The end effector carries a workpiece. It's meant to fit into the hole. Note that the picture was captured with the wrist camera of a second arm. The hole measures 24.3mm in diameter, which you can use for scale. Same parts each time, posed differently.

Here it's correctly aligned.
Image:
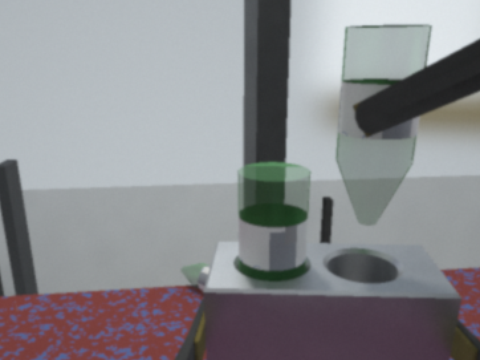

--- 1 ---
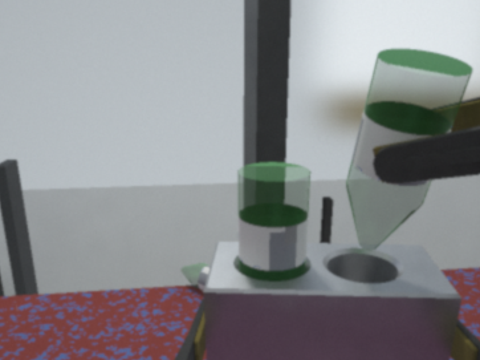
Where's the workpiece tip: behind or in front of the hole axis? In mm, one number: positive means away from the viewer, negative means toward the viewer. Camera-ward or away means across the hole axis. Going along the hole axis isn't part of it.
-3
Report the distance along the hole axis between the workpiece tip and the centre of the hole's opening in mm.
9 mm

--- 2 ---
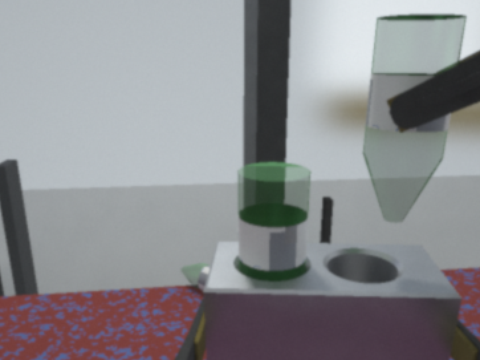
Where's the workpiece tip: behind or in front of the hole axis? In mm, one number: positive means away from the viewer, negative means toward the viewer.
-1
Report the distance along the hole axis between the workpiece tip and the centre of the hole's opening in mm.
18 mm

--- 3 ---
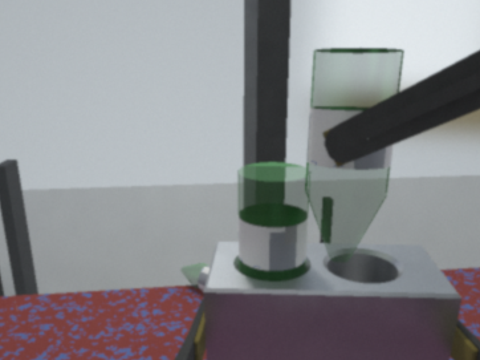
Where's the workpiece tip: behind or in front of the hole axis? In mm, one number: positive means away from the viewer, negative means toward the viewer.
-18
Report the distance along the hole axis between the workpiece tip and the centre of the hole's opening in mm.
10 mm

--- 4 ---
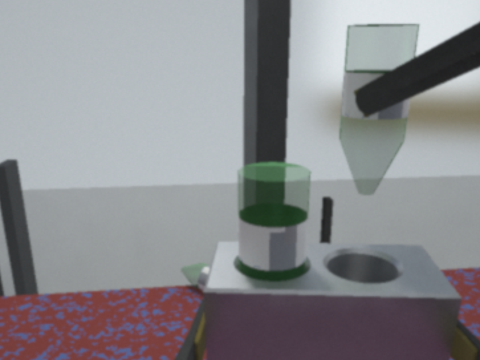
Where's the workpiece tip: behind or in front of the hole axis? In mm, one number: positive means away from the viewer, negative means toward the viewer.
29
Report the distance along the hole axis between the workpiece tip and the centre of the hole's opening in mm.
17 mm

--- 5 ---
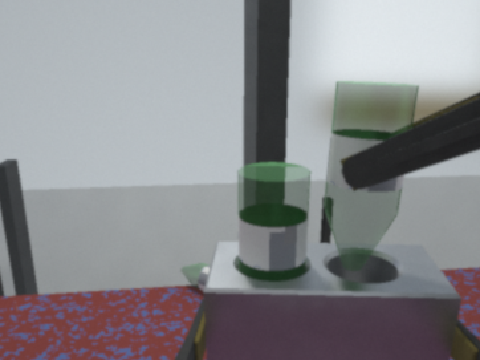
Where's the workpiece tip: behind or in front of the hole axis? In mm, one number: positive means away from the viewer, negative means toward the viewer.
-4
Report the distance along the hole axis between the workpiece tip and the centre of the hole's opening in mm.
0 mm

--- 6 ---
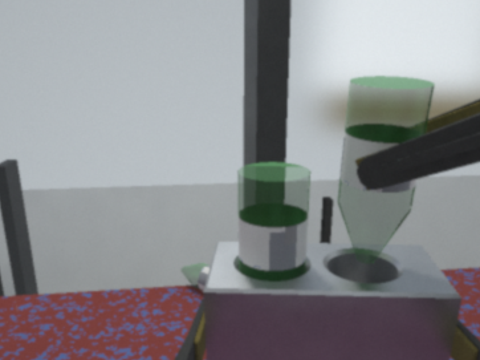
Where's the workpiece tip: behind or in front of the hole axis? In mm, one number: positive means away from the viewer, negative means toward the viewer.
2
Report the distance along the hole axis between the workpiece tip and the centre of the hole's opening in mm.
1 mm

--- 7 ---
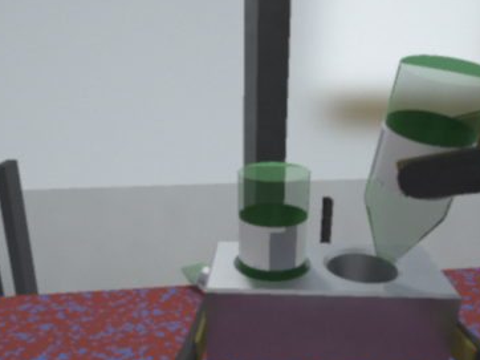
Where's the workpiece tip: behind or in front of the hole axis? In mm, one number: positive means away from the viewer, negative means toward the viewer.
-9
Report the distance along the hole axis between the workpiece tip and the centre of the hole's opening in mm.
7 mm
